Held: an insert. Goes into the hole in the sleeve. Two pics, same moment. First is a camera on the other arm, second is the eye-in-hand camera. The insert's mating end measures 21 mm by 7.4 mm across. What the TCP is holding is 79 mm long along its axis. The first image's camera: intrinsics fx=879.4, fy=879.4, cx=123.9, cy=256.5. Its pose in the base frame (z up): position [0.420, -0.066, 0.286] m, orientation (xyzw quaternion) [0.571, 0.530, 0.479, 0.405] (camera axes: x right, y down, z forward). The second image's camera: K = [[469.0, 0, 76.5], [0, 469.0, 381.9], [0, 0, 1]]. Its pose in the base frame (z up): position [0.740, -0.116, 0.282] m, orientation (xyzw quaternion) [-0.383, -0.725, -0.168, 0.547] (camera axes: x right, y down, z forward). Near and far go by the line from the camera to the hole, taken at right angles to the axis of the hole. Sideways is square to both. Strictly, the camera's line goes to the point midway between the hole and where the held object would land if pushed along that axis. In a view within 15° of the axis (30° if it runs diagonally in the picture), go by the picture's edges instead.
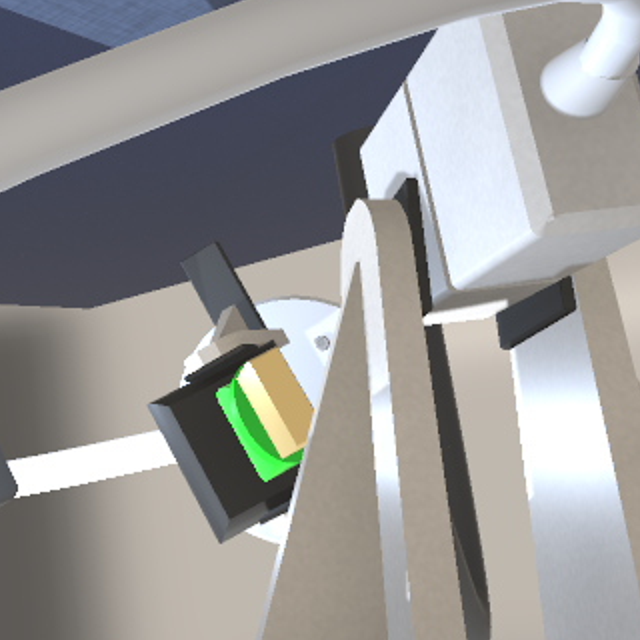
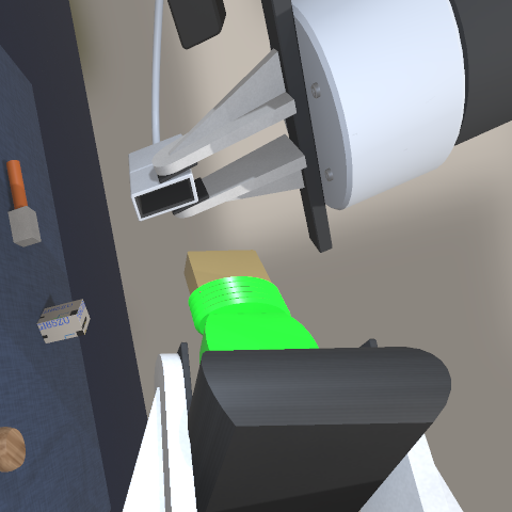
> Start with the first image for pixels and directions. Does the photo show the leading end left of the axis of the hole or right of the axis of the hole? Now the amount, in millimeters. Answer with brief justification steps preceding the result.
Leading end at (287, 395), hole at (423, 230)
Gap along the axis ≈ 69.1 mm
Pushed straight in, it lands at (373, 337)
Its miss has a component of 59.3 px left
Scale that way ≈ 7.19 px/mm
Offset = 59.3 / 7.19 = 8.2 mm
=> left, 8.2 mm
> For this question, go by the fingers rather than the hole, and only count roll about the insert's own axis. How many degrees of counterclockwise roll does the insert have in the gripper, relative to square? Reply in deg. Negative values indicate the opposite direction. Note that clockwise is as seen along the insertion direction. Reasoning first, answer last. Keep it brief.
Across its leading end, its midline runs from (263, 355) to (311, 437)
Square in the fingers, that would run from (264, 354) to (311, 438)
So it's rolled about 1° clockwise
=> -1
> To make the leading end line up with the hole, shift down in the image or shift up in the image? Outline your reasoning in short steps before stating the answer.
Leading end at (287, 395), hole at (423, 230)
Gap along the axis ≈ 69.1 mm
Pushed straight in, it lands at (373, 337)
Its miss has a component of 107.4 px down in the image
Scale that way ≈ 6.99 px/mm
Offset = 107.4 / 6.99 = 15.4 mm
=> up
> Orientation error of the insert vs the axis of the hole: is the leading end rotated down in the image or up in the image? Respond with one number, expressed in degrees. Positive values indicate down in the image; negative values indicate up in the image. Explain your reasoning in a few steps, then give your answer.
Leading end at (287, 395)
50 mm back along its center line: (255, 429)
If it were straight, that would be at (255, 417)
The difference has a component of 11.5 px down in the image
At about 3.8 px/mm, that's 11.5 / 3.8 = 3.0 mm
Its rear end leans asin(3.0 / 50) = 3° that way, so its leading end points up in the image
=> -3
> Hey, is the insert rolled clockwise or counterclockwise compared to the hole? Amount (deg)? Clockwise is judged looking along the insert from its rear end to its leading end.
clockwise, 21 degrees
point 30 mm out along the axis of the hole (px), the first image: (368, 281)
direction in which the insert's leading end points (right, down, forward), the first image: [-0.01, -0.33, -0.95]
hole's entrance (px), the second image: (164, 198)
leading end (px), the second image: (218, 260)
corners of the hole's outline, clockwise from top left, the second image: (137, 198), (187, 180), (192, 199), (142, 215)
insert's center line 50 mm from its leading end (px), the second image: (262, 373)
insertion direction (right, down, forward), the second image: [0.05, -0.74, 0.67]
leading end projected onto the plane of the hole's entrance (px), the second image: (192, 165)
